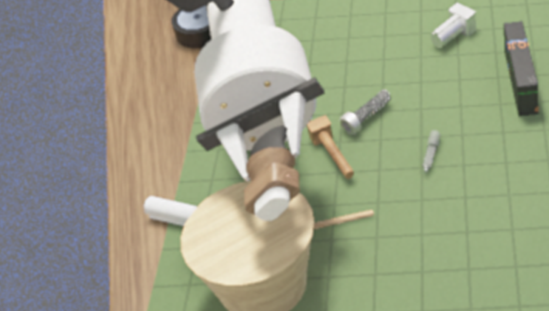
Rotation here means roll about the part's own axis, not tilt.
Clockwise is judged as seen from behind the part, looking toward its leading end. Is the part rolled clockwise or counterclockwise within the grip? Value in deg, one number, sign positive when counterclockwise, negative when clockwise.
-28

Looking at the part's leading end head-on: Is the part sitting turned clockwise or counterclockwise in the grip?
counterclockwise

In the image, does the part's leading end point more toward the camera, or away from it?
toward

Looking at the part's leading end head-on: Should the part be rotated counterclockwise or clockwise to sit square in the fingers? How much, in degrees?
clockwise, 28 degrees
